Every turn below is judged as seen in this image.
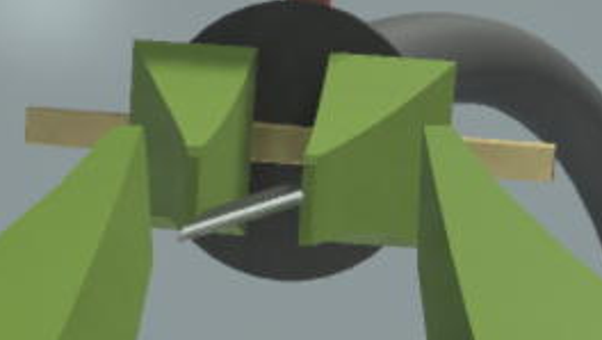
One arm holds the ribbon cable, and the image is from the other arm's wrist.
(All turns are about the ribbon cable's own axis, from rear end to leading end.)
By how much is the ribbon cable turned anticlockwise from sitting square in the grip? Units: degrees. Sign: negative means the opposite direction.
21.8
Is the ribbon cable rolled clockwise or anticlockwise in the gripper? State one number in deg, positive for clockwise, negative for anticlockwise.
-21.8
